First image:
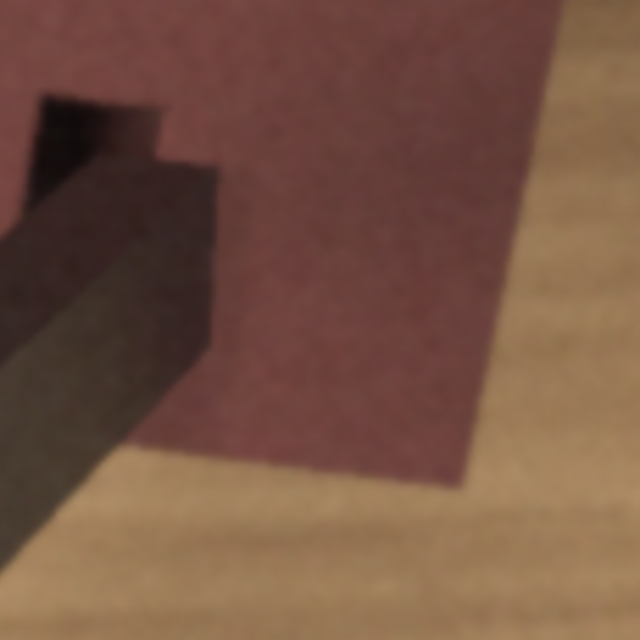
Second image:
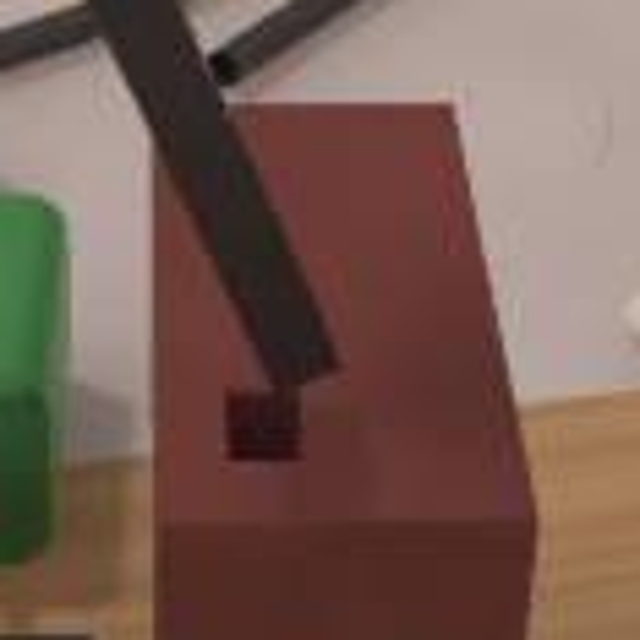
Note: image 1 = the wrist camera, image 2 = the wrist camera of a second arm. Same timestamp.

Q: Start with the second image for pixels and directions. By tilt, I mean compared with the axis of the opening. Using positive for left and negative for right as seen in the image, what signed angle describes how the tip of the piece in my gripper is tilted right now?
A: -21.8°
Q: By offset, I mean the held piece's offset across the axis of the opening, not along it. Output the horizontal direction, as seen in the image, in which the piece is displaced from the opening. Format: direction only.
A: right
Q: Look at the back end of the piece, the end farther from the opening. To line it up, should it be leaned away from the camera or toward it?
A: Away
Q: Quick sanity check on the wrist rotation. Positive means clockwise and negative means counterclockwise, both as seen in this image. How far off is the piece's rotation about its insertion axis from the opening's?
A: -7.8°
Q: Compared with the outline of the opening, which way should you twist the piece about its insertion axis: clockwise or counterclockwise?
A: Twist it clockwise.
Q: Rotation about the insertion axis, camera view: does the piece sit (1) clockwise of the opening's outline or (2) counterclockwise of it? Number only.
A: 2
